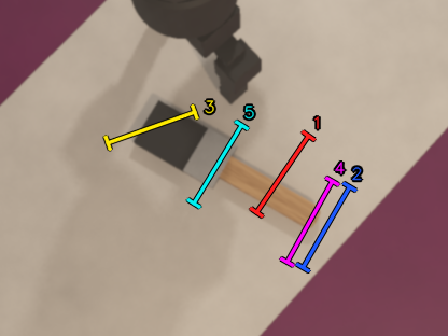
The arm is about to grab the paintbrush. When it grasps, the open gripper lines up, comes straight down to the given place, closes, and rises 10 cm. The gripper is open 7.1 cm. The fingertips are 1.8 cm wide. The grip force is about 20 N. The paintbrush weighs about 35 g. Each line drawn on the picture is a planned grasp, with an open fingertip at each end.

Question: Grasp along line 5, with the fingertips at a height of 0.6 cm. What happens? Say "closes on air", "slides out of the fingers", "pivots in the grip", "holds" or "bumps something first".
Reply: holds
